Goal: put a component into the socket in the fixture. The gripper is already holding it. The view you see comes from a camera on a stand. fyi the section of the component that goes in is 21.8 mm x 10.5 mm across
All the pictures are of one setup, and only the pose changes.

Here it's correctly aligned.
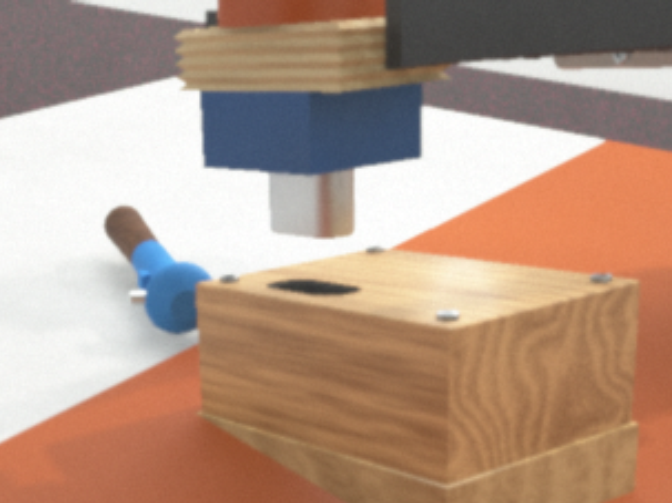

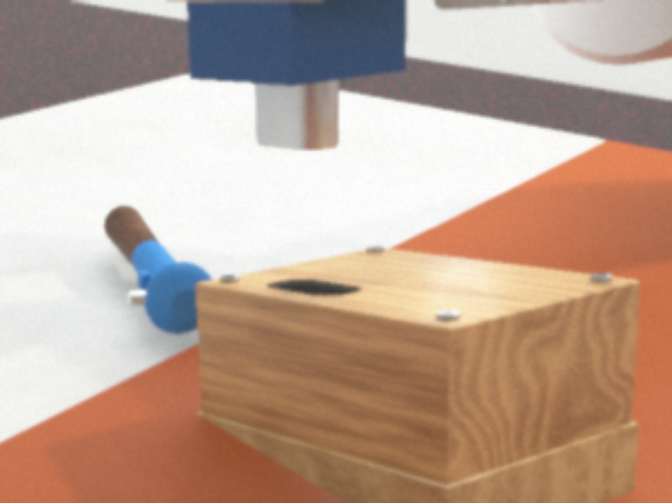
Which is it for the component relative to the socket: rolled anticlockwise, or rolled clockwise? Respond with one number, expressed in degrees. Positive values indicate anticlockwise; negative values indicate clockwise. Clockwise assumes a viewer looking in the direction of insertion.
-1.2

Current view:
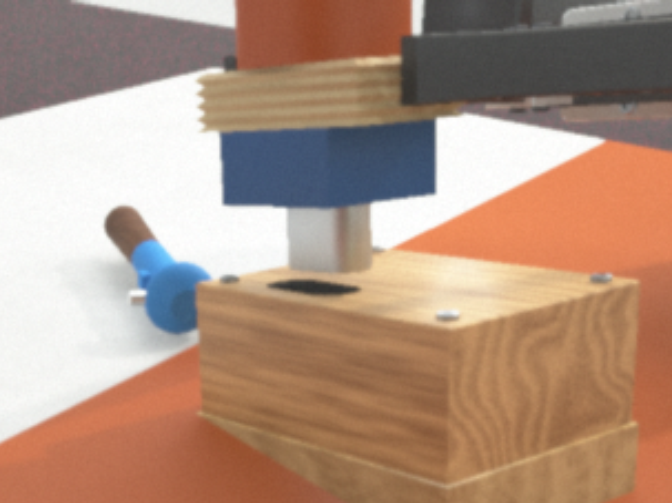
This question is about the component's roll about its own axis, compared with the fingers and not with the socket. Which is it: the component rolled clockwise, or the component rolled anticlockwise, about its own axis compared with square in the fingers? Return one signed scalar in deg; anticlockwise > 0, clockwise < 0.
0.0
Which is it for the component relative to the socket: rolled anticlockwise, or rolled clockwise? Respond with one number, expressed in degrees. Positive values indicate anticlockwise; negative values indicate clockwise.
0.0

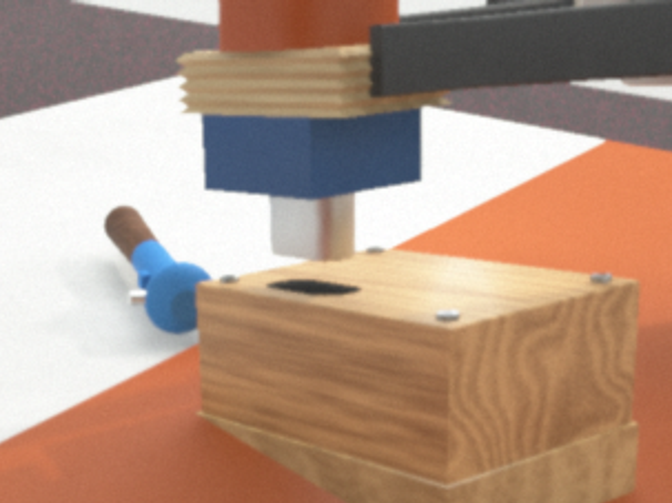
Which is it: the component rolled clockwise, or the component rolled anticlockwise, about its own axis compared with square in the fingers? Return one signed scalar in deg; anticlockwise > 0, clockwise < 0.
8.4
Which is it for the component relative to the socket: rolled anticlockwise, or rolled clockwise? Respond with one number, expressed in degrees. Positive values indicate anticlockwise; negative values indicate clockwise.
0.0

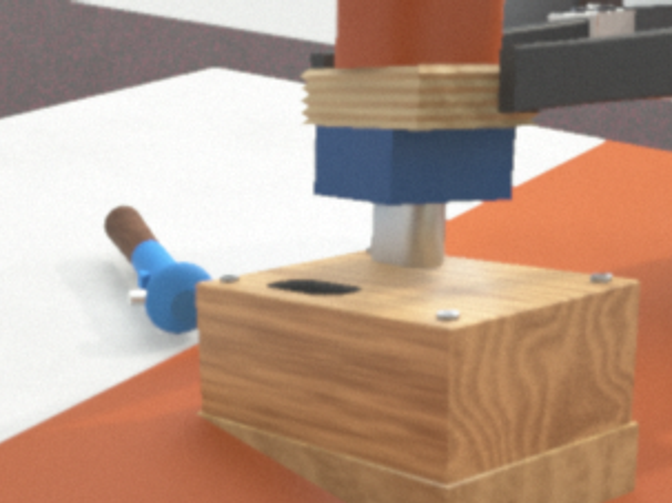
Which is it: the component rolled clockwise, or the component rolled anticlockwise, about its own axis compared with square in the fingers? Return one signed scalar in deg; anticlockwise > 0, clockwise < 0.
-14.1
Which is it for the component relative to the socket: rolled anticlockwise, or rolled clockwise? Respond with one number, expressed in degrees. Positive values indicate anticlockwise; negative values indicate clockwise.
-14.1

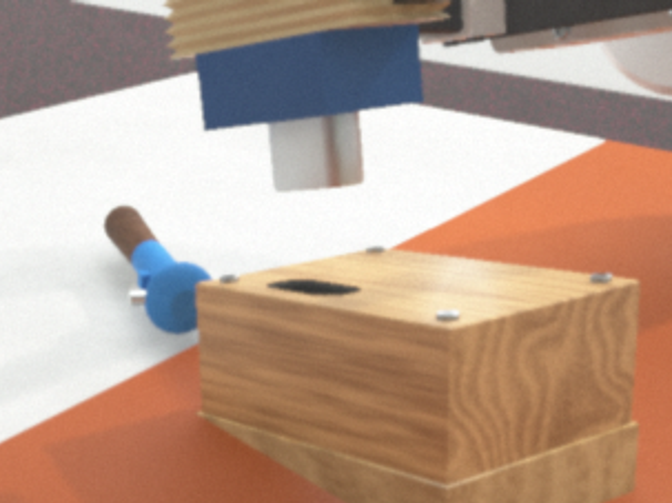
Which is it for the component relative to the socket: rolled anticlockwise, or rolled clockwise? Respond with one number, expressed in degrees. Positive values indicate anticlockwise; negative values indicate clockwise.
7.5

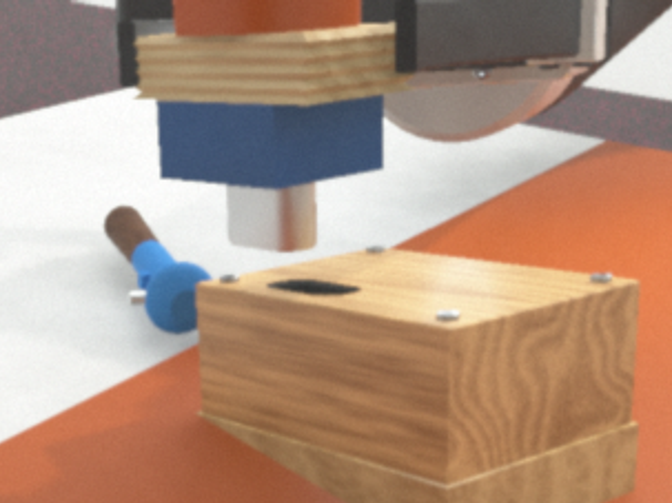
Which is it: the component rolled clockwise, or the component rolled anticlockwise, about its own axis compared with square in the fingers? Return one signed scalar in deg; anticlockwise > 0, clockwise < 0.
-25.8
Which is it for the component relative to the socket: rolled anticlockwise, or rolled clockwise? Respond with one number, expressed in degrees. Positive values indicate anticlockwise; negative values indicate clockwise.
3.9

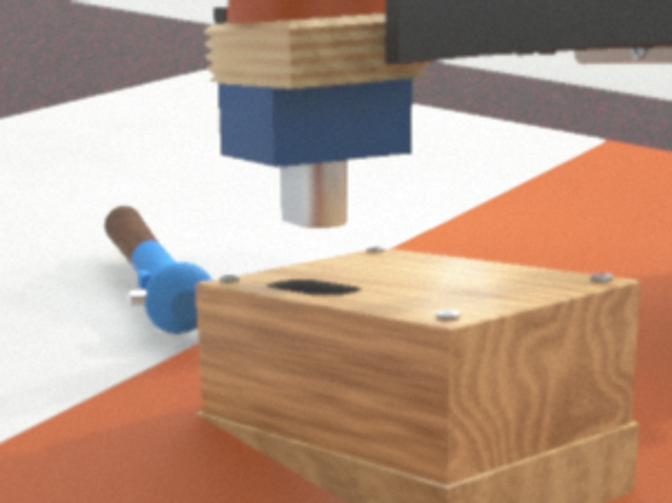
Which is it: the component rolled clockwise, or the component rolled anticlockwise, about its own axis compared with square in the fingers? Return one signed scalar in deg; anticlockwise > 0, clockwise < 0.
-16.5
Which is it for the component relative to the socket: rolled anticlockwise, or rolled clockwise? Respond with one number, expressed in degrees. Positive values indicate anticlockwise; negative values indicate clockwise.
-19.6
